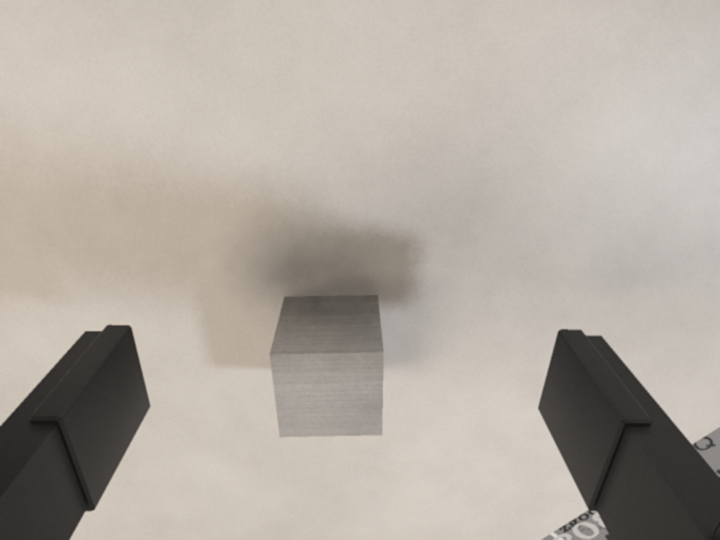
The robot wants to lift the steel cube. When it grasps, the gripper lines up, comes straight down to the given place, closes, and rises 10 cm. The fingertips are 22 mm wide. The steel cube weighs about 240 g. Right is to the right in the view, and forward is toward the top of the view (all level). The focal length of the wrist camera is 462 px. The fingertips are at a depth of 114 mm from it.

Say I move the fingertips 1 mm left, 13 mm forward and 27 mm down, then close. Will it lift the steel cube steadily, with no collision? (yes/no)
no

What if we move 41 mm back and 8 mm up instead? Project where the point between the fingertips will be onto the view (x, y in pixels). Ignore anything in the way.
(348, 508)

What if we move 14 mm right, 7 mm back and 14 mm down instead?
(395, 358)

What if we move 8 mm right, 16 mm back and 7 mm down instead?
(376, 398)

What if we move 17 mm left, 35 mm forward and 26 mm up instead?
(239, 300)
